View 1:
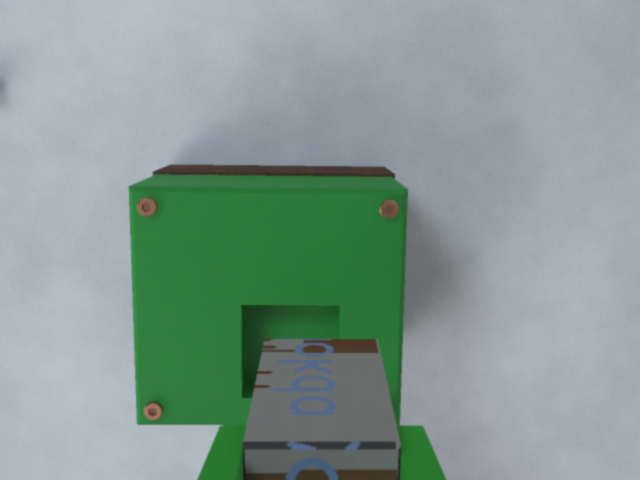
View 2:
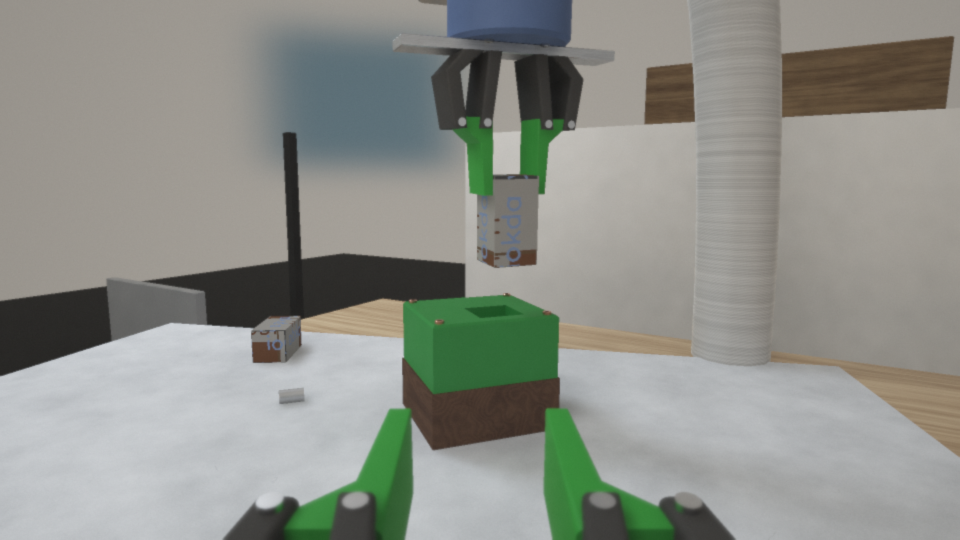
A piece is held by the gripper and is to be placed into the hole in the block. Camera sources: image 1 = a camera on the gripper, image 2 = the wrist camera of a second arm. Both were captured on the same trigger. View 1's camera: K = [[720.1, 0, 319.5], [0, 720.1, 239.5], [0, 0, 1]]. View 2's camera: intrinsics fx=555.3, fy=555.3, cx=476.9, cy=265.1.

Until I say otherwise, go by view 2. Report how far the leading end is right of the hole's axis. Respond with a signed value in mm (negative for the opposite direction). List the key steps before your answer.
Leading end at (506, 262), hole at (493, 311)
Gap along the axis ≈ 29.9 mm
Pushed straight in, it lands at (505, 310)
Its miss has a component of 12.1 px right
Scale that way ≈ 1.62 px/mm
Offset = 12.1 / 1.62 = 7.5 mm
So: 7.5
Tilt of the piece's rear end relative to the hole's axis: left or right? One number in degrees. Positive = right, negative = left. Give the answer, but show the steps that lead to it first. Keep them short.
Leading end at (506, 262)
50 mm back along its center line: (507, 180)
If it were straight, that would be at (507, 180)
The difference has a component of 0.1 px right
At about 1.67 px/mm, that's 0.1 / 1.67 = 0.1 mm
Its rear end leans asin(0.1 / 50) = 0° that way
So: 0
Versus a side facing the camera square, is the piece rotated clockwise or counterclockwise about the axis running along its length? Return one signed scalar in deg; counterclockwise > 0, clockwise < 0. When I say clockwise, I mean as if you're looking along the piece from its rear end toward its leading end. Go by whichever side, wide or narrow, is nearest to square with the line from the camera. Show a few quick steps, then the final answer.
Across its leading end, its midline runs from (485, 264) to (525, 261)
Square to the camera, that would run from (484, 262) to (528, 262)
So it's rolled about 25° counterclockwise
So: 25
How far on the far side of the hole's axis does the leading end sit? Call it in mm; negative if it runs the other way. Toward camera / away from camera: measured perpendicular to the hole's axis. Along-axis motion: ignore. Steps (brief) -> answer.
View 2: leading end at (506, 262), hole at (493, 311)
View 1: leading end at (321, 390), hole at (290, 352)
Let g be the gap along the axis, d the offset away from view 2's camera, and s the offset to the right in view 2
s ≈ 7.5 mm
In view 2 it looks 29.9 mm out along the axis: 0.98 g + 0.22 d = 29.9
In view 1 it looks 9.1 mm out along the axis: 0.33 g - 0.89 d + 0.33 s = 9.1
Solving: g = 29.7 mm, d = 3.6 mm
So: 3.6
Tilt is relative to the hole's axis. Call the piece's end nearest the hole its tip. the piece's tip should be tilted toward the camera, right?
yes
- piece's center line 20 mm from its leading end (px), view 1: (321, 428)
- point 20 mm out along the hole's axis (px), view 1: (288, 377)
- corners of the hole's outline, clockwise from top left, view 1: (241, 304), (339, 305), (338, 398), (241, 398)
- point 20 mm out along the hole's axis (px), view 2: (493, 279)
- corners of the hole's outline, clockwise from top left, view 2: (464, 308), (505, 305), (524, 314), (480, 318)
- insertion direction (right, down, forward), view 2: [0.00, 0.99, 0.14]
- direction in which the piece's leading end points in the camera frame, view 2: [0.00, 0.98, 0.19]
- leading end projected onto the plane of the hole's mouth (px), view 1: (318, 351)
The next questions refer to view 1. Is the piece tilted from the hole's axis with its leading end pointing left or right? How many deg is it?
right, 1°
